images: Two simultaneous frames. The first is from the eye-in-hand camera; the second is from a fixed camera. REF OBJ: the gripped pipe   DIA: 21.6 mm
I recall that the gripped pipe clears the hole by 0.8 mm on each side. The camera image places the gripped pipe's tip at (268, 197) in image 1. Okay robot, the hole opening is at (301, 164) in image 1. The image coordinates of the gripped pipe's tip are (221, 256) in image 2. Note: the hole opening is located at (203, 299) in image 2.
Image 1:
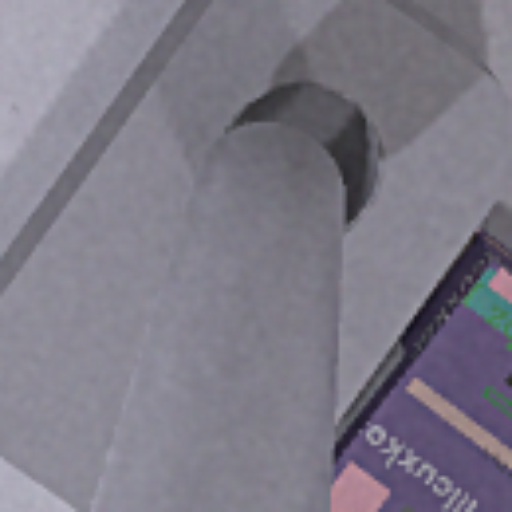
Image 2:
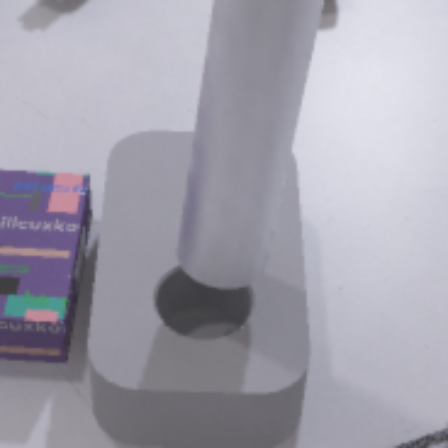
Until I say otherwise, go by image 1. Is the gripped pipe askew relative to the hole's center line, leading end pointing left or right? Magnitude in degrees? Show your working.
Leading end at (268, 197)
50 mm back along its center line: (239, 364)
If it were straight, that would be at (297, 360)
The difference has a component of 58.2 px left
At about 9.12 px/mm, that's 58.2 / 9.12 = 6.4 mm
Its rear end leans asin(6.4 / 50) = 7° that way, so its leading end points right
So: 7° right
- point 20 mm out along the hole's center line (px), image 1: (314, 213)
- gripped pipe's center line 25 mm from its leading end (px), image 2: (236, 174)
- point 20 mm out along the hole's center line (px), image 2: (205, 242)
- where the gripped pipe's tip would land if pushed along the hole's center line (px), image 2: (220, 286)
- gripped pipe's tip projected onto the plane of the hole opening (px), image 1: (263, 171)

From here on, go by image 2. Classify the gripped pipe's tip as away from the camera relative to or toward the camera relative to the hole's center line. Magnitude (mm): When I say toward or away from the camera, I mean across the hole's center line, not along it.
4.2 mm away
